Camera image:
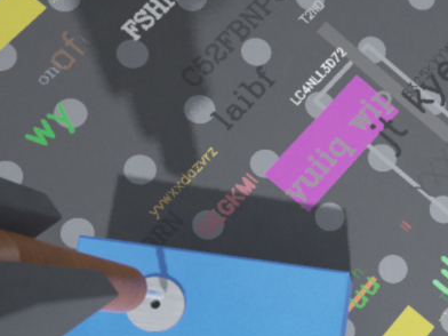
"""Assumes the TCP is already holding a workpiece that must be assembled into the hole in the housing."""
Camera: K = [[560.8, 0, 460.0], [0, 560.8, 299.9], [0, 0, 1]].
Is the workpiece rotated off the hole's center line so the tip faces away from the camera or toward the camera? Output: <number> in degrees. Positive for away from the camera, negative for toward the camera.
-3
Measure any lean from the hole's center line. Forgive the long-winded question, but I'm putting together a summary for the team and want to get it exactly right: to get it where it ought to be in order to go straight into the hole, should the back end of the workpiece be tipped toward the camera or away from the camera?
Toward
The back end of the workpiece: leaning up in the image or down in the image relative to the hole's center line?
down
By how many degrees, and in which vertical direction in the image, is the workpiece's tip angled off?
2° up
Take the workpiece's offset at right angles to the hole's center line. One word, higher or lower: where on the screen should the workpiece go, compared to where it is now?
lower
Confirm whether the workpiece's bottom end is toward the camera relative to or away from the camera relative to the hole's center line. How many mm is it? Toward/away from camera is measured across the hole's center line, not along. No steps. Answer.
toward, 2.1 mm
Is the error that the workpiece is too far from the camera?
No
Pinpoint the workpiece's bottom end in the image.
(164,296)
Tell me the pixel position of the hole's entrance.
(155,304)
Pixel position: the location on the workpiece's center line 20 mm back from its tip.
(126,289)
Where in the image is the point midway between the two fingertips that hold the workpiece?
(27,281)
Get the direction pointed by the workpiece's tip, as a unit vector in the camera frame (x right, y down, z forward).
[-0.11, 0.07, 0.99]
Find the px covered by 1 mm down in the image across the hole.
3.9
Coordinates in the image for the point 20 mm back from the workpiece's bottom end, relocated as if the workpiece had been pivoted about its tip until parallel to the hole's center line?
(131,288)
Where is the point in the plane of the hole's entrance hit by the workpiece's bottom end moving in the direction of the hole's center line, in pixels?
(166,296)
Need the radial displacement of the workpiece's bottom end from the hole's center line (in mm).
3.2 mm
